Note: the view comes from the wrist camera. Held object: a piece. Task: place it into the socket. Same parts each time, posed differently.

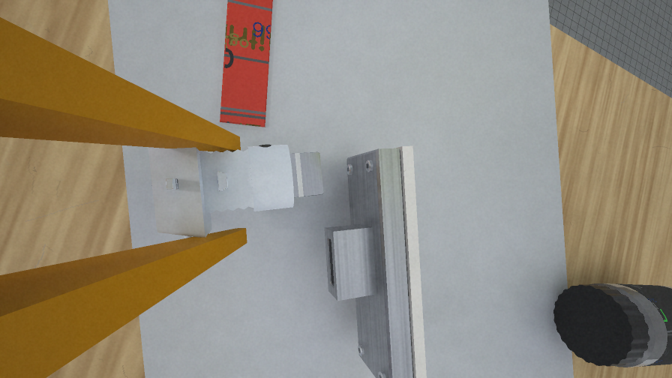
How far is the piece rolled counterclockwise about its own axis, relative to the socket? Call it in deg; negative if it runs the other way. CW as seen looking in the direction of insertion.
0

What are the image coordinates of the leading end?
x=320, y=173

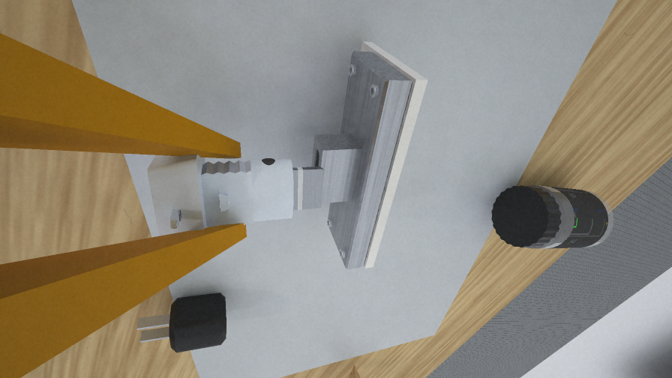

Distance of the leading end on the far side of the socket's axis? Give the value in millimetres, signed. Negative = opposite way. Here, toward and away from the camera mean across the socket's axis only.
-8

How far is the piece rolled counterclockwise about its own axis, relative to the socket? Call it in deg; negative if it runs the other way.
13

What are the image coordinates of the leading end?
x=321, y=187

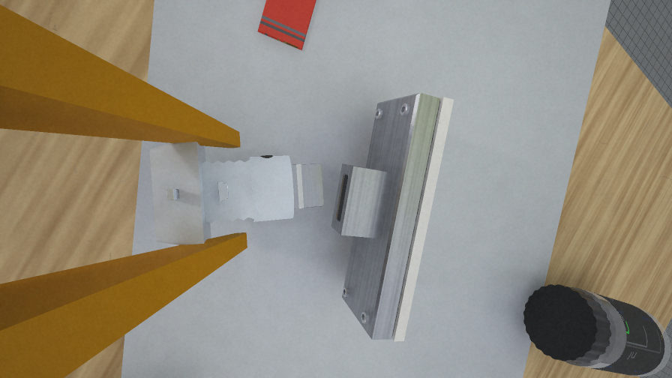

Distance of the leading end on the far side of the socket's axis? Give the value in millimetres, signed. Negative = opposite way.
3

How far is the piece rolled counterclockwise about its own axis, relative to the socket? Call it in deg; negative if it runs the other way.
9

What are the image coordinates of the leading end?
x=321, y=184
